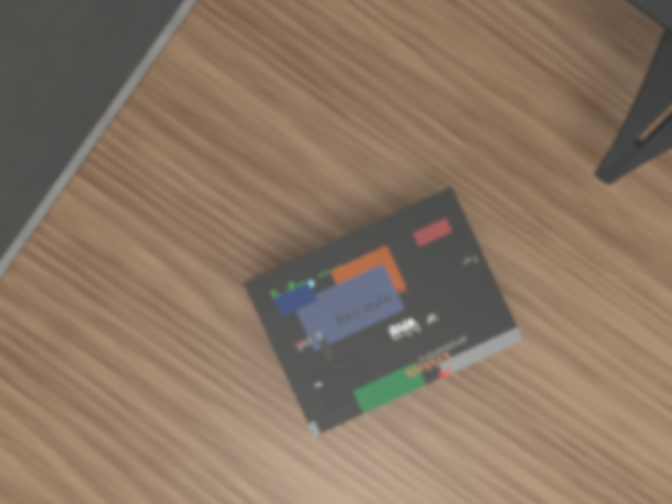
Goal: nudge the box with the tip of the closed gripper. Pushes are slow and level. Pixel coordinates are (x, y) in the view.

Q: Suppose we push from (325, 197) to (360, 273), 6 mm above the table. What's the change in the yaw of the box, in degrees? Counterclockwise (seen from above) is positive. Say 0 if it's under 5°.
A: 0
